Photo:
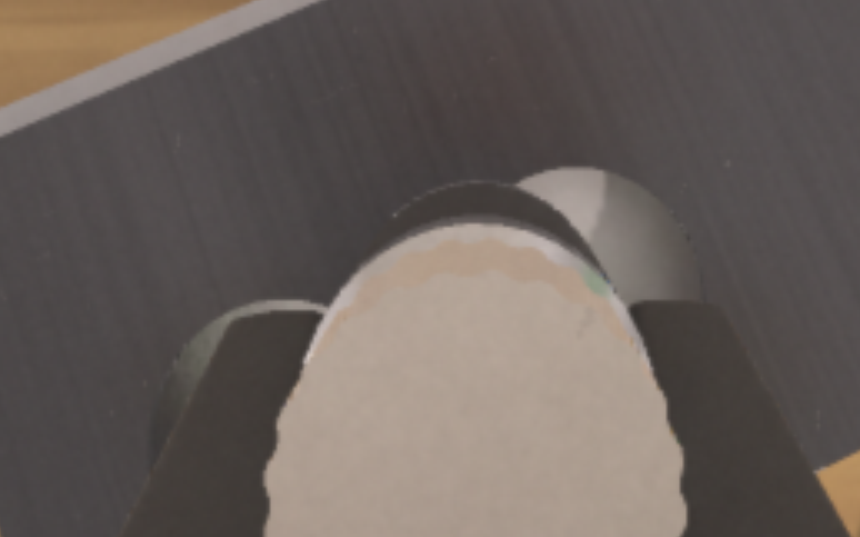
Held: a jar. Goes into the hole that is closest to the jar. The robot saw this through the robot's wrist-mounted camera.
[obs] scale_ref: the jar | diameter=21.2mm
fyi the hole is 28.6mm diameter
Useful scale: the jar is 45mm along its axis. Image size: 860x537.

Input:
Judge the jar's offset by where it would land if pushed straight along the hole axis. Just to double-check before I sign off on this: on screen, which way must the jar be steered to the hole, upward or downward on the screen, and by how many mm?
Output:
Downward, 5.6 mm
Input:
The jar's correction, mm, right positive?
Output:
11.0 mm
